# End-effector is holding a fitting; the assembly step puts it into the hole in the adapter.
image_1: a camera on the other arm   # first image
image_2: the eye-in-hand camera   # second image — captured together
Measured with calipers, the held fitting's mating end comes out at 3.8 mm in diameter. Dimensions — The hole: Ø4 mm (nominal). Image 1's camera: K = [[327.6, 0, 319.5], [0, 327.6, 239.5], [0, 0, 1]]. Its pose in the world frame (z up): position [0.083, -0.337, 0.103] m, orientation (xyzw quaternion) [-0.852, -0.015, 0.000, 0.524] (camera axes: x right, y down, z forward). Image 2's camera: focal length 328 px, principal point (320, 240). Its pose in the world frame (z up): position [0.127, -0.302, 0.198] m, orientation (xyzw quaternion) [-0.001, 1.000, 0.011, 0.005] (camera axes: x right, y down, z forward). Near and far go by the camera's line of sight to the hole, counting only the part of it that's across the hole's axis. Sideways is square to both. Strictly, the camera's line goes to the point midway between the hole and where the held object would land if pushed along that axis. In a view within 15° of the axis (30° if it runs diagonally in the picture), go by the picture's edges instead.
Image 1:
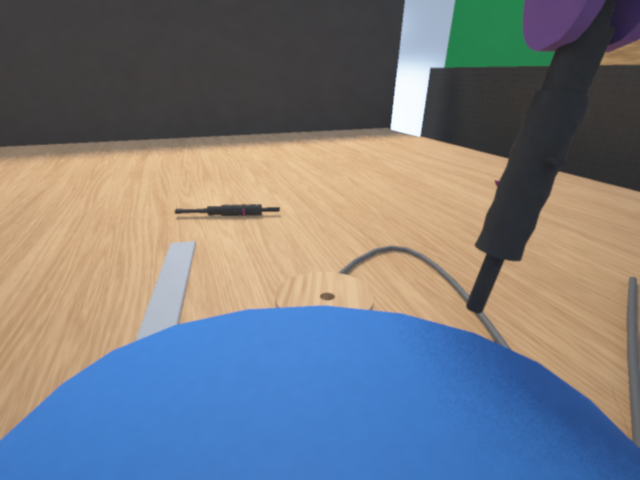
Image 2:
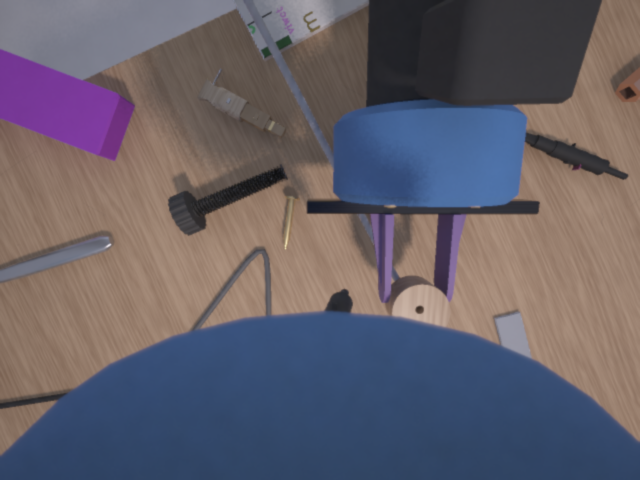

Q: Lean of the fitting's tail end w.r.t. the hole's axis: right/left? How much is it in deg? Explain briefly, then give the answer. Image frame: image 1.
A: Tip at (473, 309)
50 mm back along its center line: (570, 73)
If it were straight, that would be at (523, 68)
The difference has a component of 52.1 px right
At about 6.34 px/mm, that's 52.1 / 6.34 = 8.2 mm
Its tail end leans asin(8.2 / 50) = 9° that way, so its tip points left
Final answer: right, 9 degrees
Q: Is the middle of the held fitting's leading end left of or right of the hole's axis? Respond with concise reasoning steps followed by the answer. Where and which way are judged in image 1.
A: Tip at (473, 309), hole at (327, 296)
Gap along the axis ≈ 2.5 mm
Pushed straight in, it lands at (471, 318)
Its miss has a component of 145.7 px right
Scale that way ≈ 4.16 px/mm
Offset = 145.7 / 4.16 = 35.0 mm
Final answer: right
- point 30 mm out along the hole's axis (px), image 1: (330, 181)
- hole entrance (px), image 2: (419, 309)
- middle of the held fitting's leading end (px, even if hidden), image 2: (344, 292)
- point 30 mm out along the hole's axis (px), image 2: (444, 338)
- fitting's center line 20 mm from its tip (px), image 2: (339, 307)
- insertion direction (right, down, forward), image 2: [0.01, -0.13, 0.99]
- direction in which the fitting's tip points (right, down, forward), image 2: [0.18, -0.13, 0.98]
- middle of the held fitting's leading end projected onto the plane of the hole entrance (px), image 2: (344, 290)
